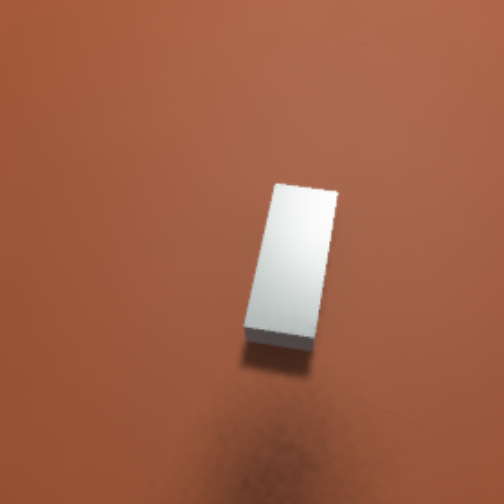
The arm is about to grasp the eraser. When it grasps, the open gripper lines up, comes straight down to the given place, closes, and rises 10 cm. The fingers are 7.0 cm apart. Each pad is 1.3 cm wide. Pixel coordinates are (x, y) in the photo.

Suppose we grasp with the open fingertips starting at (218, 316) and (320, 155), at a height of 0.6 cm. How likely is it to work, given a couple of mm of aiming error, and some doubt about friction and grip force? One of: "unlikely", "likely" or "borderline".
unlikely
